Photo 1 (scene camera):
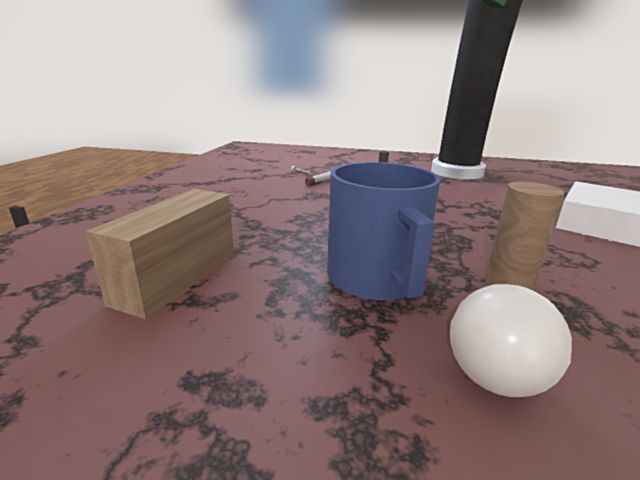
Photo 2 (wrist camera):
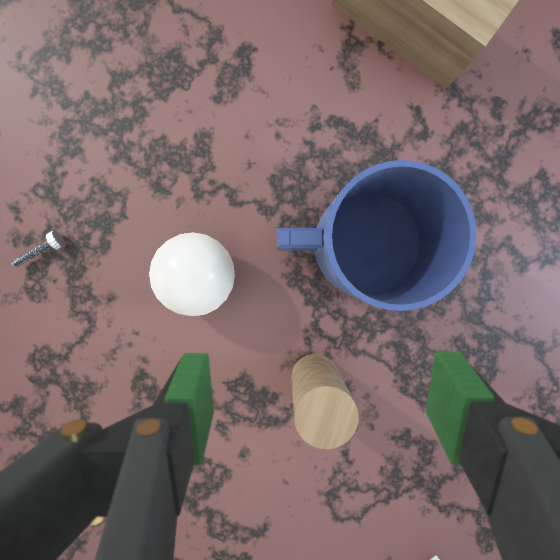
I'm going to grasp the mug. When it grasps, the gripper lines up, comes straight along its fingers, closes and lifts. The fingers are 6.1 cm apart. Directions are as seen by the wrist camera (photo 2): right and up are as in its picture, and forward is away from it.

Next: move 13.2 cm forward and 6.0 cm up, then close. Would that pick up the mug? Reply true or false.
true

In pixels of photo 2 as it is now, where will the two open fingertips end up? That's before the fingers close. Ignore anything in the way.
(248, 230) and (348, 229)

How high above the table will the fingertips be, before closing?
6.9 cm
